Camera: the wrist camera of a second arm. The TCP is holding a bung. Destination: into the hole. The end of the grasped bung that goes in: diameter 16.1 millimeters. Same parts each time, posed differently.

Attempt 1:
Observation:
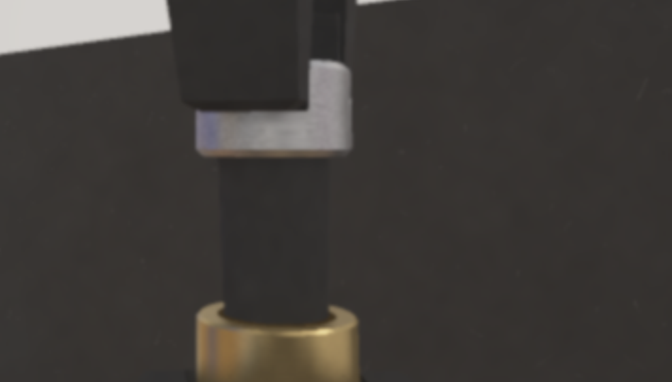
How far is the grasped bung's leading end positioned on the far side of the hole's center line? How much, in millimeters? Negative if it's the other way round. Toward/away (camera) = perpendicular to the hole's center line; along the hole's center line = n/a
0.0
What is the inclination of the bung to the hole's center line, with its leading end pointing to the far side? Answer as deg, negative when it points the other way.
0
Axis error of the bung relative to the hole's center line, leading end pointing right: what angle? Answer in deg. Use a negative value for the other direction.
0

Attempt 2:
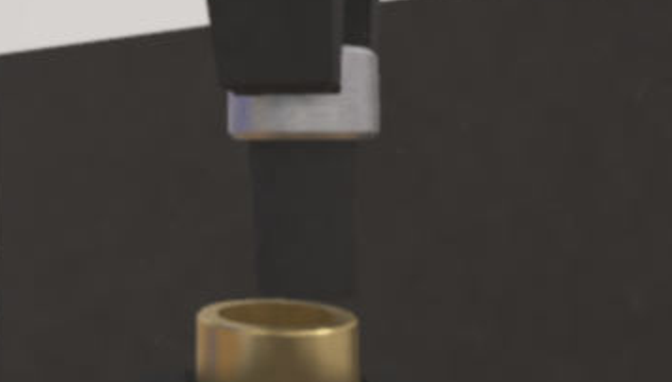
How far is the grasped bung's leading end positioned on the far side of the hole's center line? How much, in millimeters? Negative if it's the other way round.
+4.9
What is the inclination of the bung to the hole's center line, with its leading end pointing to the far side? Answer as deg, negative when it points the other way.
0
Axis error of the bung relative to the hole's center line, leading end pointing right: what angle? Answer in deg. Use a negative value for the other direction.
0

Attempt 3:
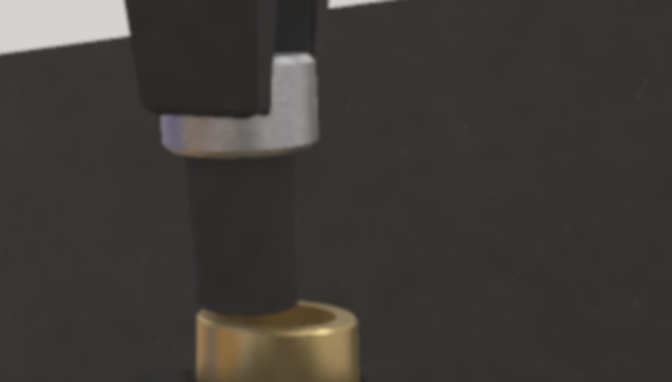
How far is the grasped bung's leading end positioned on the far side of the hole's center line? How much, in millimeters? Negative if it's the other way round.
+1.7
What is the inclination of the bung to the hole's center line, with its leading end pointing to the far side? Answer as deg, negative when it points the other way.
+8
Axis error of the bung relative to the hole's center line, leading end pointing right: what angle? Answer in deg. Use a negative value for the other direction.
+2

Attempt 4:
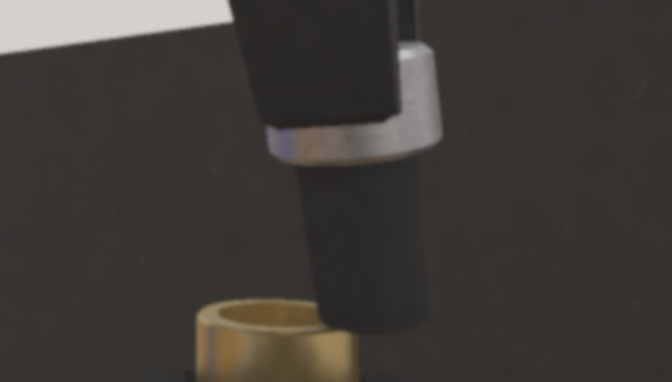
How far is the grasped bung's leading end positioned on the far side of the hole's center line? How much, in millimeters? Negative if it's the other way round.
-4.2
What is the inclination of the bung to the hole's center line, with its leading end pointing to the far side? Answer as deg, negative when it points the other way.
+10
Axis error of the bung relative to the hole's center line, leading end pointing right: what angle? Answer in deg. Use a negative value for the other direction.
+5

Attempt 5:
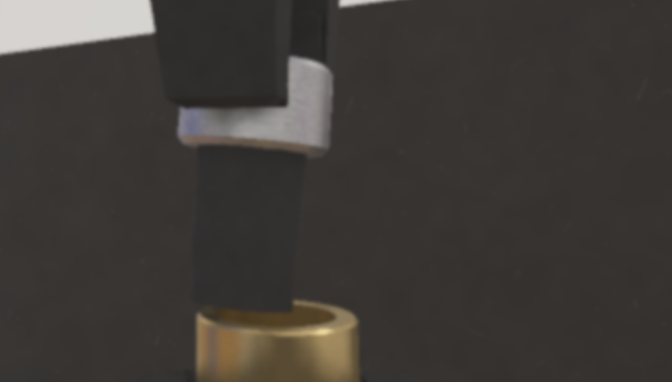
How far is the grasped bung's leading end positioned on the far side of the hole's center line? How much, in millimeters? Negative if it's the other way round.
+1.3
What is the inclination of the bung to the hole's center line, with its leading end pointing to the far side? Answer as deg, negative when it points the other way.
-4
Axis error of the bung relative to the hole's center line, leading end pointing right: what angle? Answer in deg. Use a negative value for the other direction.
-5

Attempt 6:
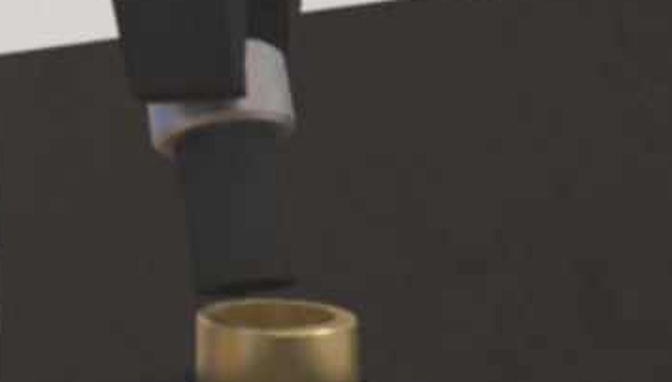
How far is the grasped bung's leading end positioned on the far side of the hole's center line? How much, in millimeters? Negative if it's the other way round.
+0.8
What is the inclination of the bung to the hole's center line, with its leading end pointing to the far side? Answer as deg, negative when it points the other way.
-17
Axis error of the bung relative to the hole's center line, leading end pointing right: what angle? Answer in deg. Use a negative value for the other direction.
+8

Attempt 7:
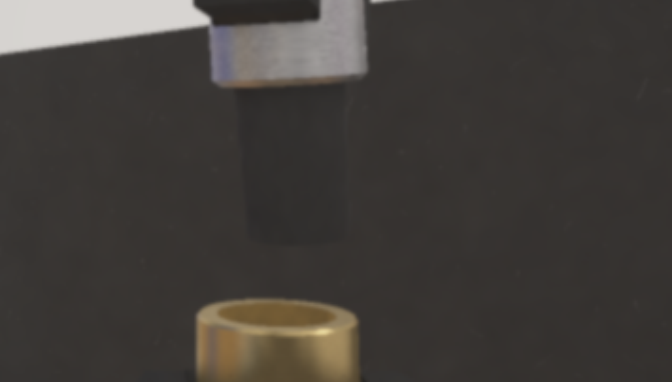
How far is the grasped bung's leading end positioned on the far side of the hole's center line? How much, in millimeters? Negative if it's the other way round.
+2.9
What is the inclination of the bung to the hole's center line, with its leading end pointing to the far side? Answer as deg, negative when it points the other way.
+6
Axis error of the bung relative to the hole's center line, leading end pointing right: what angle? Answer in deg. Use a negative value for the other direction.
+2

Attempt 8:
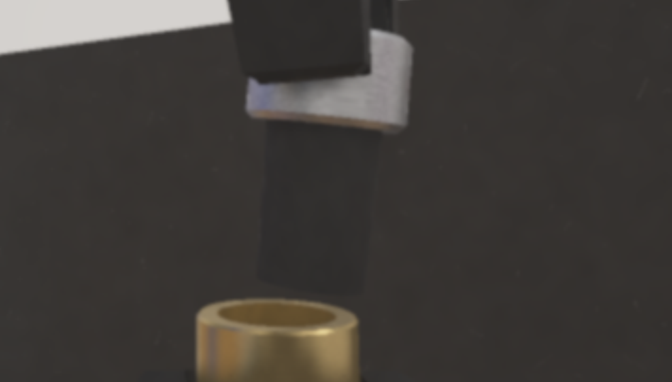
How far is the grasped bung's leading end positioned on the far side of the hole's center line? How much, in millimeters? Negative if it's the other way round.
-1.5
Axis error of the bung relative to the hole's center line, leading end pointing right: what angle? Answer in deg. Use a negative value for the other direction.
-6
